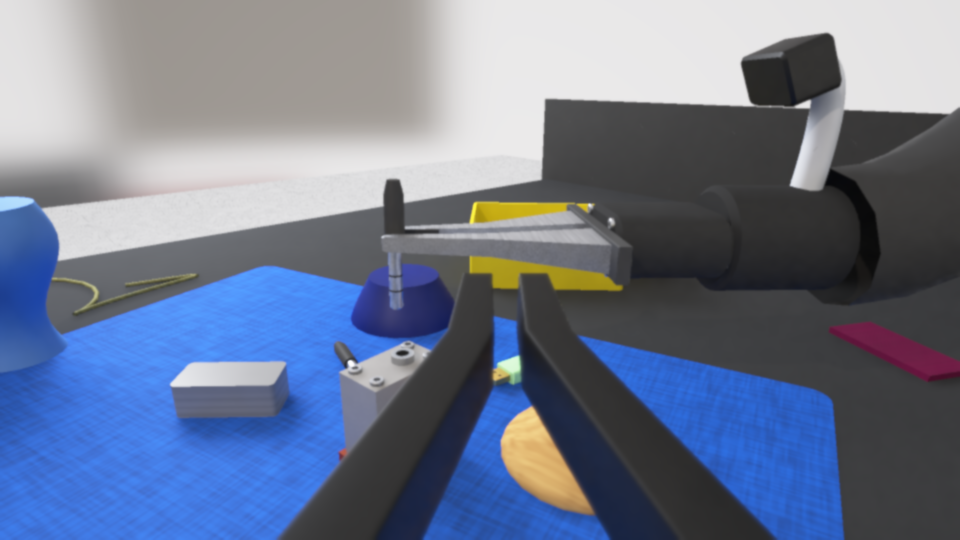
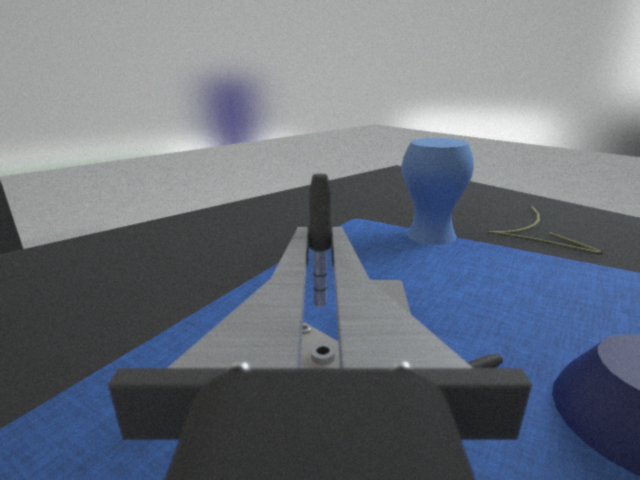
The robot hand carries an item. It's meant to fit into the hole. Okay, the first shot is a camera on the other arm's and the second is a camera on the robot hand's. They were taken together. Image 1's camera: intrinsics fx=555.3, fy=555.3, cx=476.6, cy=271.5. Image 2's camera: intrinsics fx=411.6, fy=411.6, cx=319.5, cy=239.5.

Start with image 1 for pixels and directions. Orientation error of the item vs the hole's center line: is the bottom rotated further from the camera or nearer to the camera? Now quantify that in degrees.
nearer, 1°
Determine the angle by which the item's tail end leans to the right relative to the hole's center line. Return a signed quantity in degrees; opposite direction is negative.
1
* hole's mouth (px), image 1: [402, 353]
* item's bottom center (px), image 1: [396, 307]
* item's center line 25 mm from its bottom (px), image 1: [395, 258]
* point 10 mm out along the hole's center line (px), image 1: [401, 335]
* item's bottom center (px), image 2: [319, 304]
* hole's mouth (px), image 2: [322, 350]
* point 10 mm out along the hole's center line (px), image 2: [322, 333]
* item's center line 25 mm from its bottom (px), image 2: [319, 256]
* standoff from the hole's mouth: 25.1 mm
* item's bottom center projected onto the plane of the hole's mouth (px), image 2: [321, 348]
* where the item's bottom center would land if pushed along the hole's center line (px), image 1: [398, 354]
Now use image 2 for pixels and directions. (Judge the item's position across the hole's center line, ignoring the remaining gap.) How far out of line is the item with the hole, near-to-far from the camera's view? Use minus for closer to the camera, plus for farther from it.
+1.8 mm
